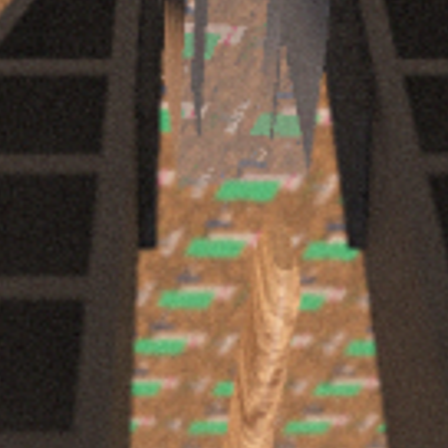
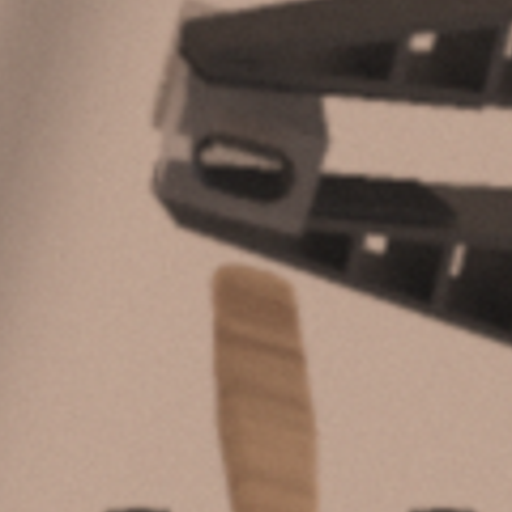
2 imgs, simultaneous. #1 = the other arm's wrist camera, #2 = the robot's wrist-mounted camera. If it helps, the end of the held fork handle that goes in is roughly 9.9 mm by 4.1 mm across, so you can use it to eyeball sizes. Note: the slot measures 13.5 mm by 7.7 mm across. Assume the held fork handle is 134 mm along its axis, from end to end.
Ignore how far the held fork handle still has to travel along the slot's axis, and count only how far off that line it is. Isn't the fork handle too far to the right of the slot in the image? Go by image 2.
Yes
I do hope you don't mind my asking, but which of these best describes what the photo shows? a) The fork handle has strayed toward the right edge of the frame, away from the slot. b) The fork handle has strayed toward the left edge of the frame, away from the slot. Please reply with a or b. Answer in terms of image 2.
a
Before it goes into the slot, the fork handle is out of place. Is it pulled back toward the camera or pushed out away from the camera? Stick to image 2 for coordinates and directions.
Pushed out
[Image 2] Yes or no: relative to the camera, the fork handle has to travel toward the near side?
Yes
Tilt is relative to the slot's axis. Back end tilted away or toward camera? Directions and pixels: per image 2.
toward
